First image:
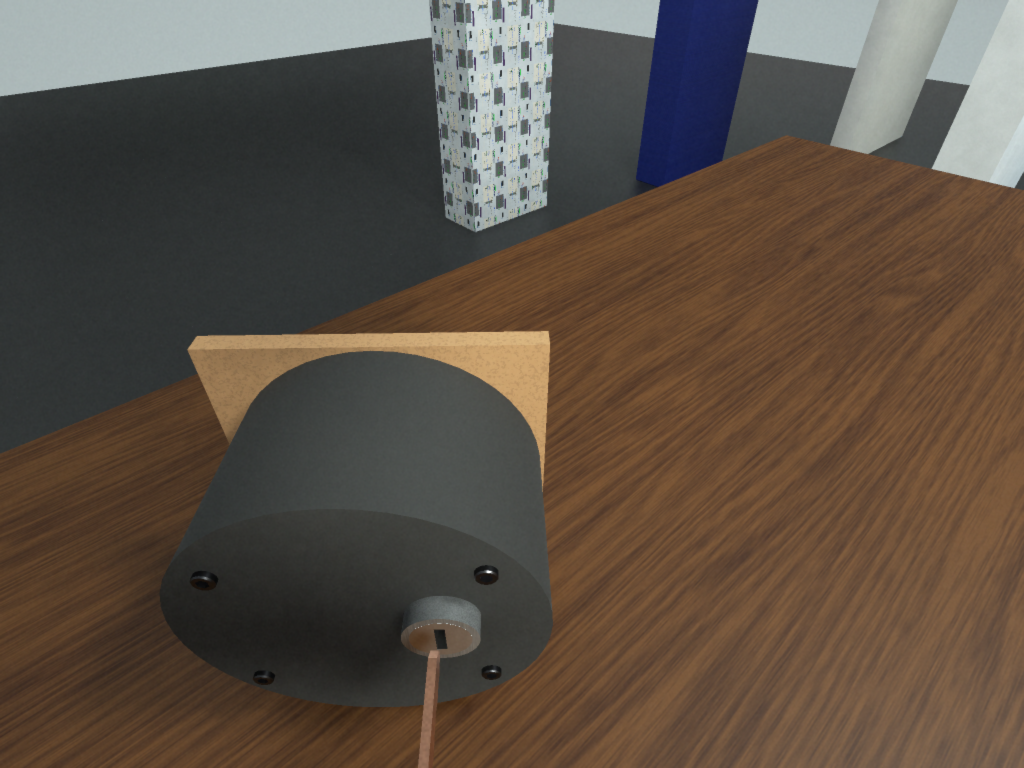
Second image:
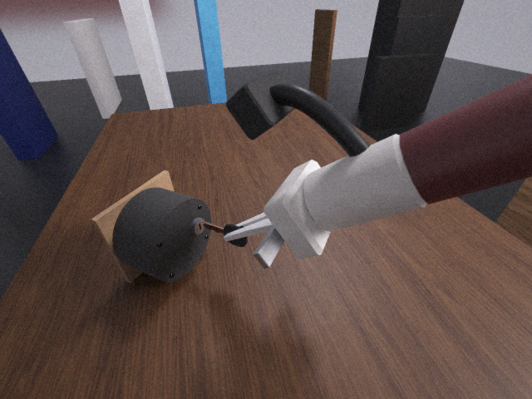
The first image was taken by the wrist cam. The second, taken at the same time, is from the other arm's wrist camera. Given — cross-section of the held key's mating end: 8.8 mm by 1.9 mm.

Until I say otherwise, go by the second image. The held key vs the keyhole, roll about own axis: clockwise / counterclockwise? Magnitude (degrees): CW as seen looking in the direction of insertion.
1 degree clockwise
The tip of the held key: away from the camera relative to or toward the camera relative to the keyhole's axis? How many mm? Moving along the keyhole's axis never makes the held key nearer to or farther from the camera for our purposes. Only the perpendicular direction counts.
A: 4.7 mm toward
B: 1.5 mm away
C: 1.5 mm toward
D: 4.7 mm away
A
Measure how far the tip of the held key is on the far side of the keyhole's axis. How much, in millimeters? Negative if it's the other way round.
-4.7
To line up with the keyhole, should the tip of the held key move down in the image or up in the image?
down
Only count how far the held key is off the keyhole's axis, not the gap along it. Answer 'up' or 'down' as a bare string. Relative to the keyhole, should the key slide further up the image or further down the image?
down
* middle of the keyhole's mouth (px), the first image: (440, 639)
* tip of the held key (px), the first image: (435, 653)
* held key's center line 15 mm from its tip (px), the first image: (428, 729)
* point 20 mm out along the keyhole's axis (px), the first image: (433, 734)
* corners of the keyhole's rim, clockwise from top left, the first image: (433, 629), (444, 629), (447, 648), (437, 649)
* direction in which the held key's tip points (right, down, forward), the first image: [-0.02, -0.63, 0.77]
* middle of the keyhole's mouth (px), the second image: (200, 226)
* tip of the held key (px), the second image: (203, 224)
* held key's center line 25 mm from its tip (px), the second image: (222, 231)
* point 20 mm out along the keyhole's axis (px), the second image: (215, 232)
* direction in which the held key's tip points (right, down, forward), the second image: [-0.90, -0.25, 0.35]
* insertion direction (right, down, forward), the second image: [-0.90, -0.25, 0.35]
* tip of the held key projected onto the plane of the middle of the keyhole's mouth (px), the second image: (199, 223)
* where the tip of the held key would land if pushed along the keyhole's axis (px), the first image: (437, 626)
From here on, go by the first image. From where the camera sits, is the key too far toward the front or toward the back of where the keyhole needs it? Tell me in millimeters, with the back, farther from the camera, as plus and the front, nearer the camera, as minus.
-5.7 mm
